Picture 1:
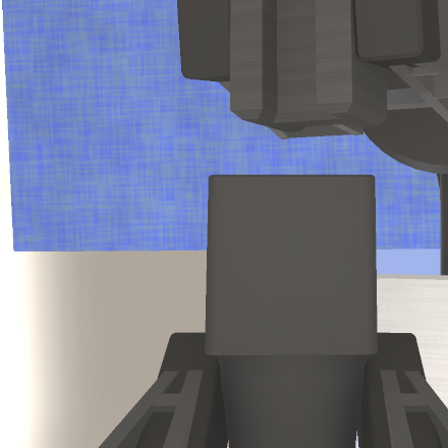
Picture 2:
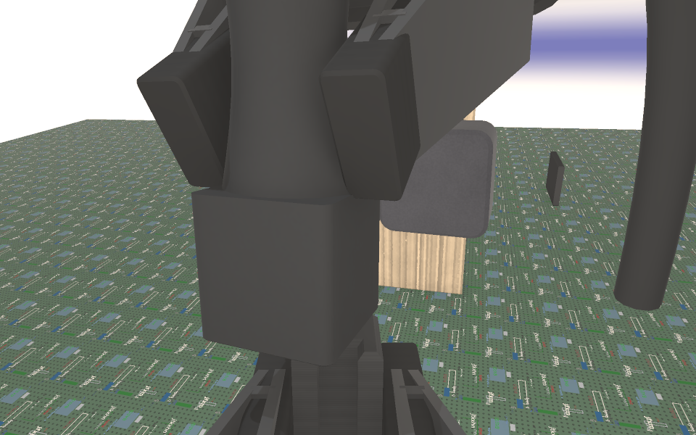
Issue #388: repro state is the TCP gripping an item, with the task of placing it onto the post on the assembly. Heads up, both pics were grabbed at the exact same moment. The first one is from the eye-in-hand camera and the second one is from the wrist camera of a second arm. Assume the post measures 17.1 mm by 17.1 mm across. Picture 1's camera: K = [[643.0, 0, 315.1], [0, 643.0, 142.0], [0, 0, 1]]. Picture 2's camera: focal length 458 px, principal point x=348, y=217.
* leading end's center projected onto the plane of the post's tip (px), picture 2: x=297, y=358

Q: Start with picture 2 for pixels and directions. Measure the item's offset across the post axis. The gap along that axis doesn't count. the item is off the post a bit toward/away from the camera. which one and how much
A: toward, 9 mm
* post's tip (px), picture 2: x=338, y=331
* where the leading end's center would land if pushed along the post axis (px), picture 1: x=292, y=133
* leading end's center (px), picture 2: x=296, y=321

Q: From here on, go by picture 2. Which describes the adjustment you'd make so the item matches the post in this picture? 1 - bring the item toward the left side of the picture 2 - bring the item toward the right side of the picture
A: 2

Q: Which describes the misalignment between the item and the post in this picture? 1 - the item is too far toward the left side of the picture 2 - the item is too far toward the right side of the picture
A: 1
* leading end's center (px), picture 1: x=293, y=180
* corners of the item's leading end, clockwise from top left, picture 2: x=198, y=339, x=273, y=287, x=380, y=305, x=330, y=369

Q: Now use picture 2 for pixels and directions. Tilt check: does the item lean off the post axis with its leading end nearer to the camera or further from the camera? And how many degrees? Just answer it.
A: nearer, 2 deg
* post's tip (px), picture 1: x=313, y=123
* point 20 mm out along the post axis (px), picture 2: x=337, y=237
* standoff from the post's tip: 7 mm
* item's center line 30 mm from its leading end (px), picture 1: x=292, y=379
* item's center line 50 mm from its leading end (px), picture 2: x=288, y=18

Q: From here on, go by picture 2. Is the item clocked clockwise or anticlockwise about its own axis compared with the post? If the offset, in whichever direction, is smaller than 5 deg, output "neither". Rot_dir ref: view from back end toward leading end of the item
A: clockwise

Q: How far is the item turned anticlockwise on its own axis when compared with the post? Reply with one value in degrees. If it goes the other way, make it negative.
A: -22

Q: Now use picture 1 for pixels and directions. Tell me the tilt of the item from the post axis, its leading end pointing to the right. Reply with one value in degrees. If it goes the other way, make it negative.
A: 1
